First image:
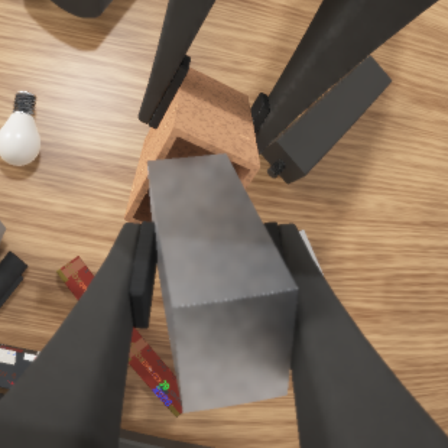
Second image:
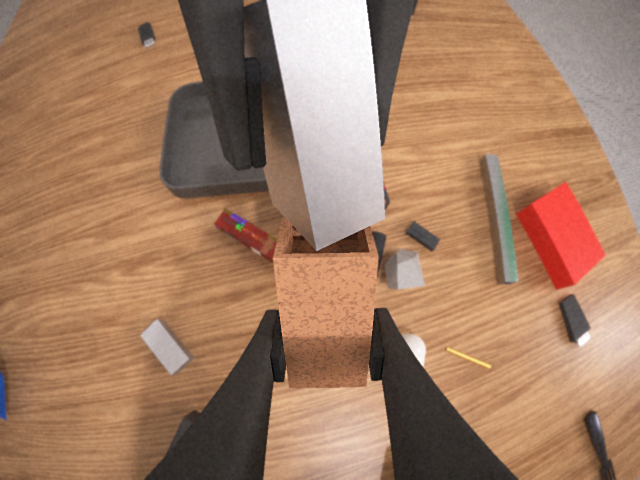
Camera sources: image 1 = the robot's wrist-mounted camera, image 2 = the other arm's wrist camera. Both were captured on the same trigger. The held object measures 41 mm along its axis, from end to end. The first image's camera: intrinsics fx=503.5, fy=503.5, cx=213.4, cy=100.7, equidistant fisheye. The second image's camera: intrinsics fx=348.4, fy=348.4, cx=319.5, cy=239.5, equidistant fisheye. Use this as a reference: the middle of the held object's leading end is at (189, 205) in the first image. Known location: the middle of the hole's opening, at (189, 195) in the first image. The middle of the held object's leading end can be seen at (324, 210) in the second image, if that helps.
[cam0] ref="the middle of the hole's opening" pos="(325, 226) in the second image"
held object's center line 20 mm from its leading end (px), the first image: (207, 265)
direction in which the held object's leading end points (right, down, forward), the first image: [-0.19, -0.30, 0.94]
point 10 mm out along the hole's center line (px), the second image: (324, 180)
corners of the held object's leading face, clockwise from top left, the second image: (272, 204), (330, 180), (385, 218), (316, 251)
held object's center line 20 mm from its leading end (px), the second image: (308, 116)
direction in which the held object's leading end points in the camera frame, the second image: [0.15, 0.78, 0.60]
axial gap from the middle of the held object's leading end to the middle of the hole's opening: 3.7 mm
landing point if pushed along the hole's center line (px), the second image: (325, 226)
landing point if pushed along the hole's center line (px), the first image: (189, 194)
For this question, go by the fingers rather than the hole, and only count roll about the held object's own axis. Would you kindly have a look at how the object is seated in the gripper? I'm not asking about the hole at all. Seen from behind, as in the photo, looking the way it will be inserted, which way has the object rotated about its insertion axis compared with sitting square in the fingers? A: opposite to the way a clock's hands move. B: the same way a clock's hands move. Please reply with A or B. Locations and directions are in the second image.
A
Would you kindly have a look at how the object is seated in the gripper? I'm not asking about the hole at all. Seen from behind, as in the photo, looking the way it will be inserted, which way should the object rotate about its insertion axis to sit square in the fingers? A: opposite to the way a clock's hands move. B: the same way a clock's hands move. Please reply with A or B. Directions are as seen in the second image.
B
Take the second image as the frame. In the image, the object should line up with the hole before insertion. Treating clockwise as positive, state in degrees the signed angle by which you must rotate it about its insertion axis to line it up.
+28.5°
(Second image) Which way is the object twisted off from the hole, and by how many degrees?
Counterclockwise, 28.5°
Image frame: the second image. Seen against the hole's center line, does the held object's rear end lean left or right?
left
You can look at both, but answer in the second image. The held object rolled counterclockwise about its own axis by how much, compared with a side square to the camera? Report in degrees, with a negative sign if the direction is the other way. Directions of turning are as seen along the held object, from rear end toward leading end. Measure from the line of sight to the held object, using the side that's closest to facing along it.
+24.4
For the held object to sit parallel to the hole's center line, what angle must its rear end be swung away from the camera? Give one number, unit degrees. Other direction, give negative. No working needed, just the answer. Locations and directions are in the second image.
+9.0
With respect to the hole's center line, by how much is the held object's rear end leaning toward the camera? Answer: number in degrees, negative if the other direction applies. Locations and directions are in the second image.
+9.0
